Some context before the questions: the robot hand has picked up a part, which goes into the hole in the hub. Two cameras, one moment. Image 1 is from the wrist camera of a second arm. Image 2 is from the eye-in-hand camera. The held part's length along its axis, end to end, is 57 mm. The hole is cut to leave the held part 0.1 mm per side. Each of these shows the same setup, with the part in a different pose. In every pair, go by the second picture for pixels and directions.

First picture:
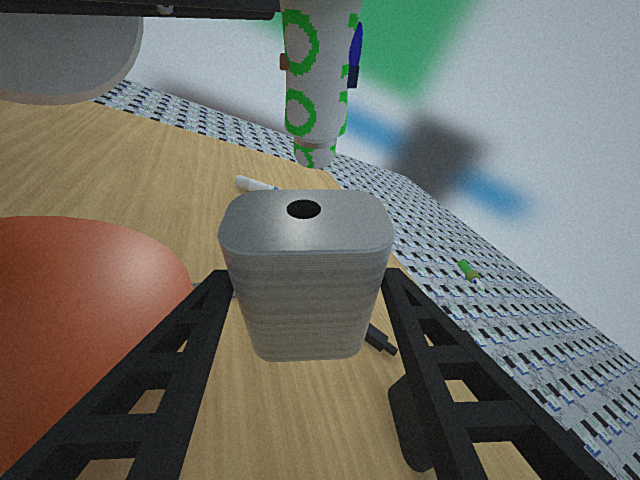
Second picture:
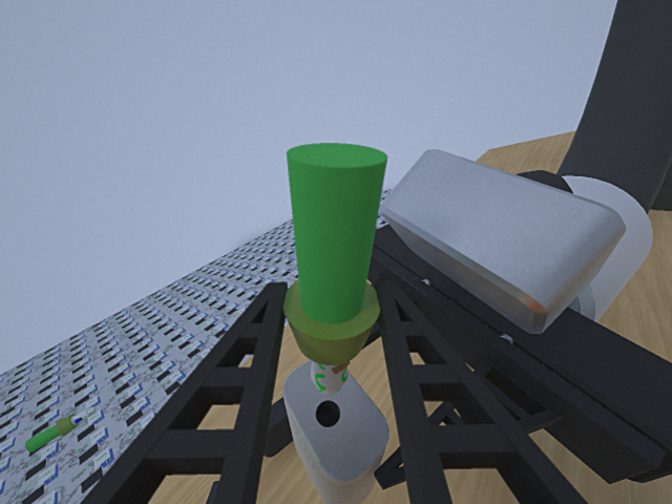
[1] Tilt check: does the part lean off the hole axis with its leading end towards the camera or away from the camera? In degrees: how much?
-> Towards, 3°

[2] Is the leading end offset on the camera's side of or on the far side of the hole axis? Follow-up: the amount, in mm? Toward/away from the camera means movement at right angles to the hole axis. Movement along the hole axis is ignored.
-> Far side, 2.5 mm

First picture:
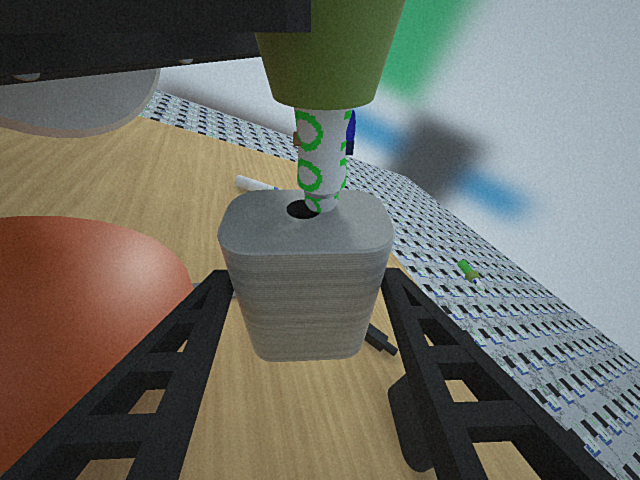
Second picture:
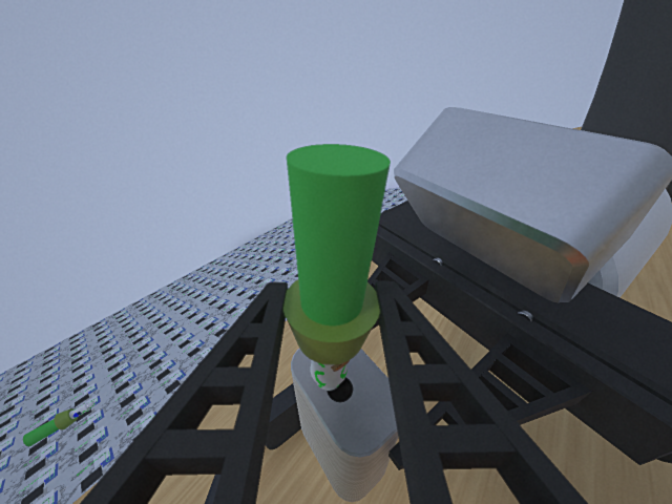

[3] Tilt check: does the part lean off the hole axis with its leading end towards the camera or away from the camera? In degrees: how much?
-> 0°

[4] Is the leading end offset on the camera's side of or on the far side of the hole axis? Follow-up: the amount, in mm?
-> Far side, 2.1 mm

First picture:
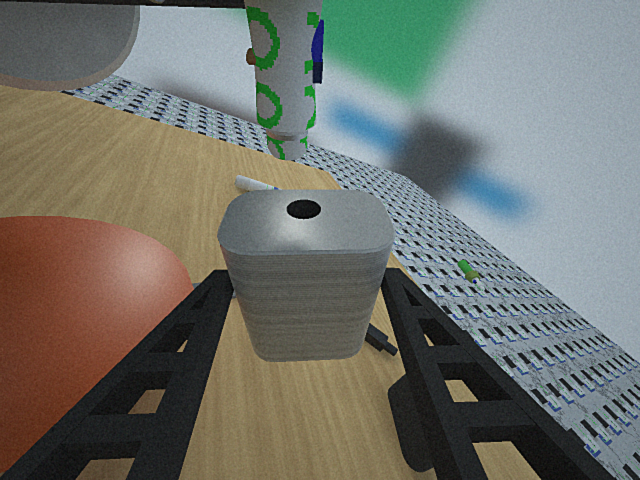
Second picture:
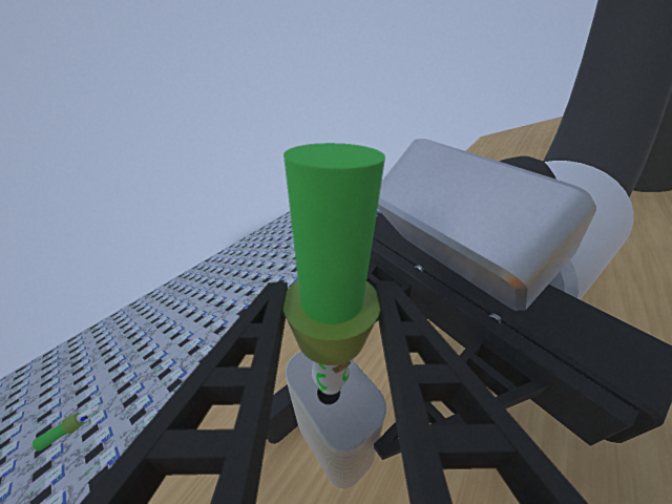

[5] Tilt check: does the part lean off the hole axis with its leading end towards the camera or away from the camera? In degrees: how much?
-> Towards, 4°

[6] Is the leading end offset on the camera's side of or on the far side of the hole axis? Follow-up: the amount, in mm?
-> Camera's side, 2.7 mm

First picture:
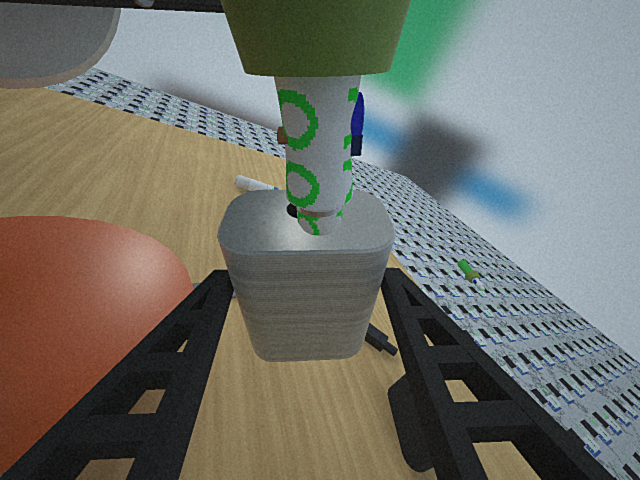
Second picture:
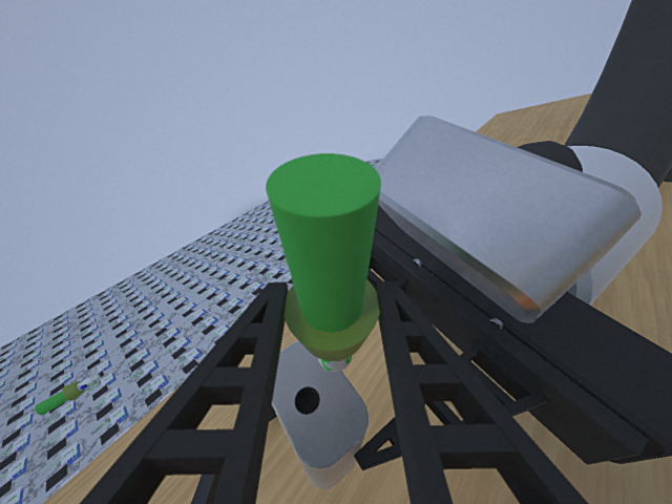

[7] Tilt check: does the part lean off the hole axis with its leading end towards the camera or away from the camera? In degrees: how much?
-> Away, 4°

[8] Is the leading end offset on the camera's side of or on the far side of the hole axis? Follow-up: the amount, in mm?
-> Far side, 7.5 mm

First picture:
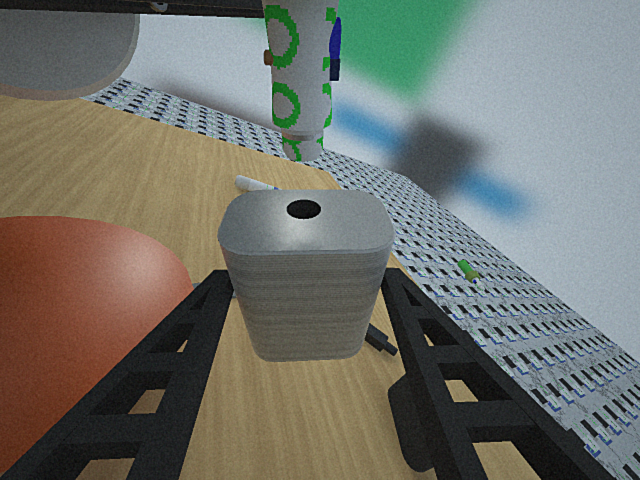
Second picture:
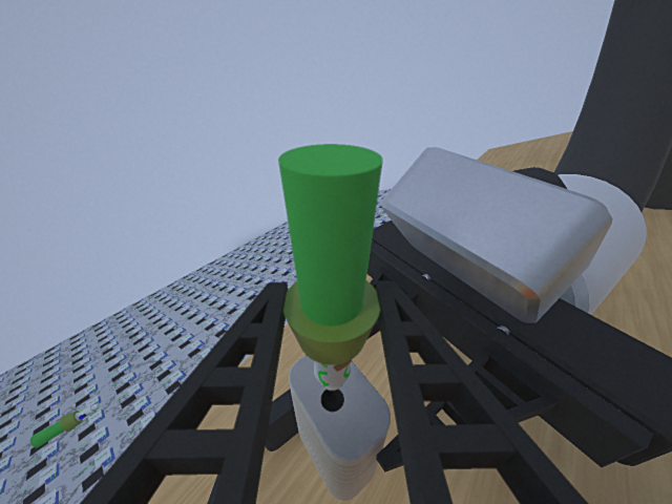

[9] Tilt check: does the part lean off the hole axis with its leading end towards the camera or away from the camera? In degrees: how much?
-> 0°

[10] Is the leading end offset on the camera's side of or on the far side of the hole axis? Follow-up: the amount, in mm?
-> 0.0 mm
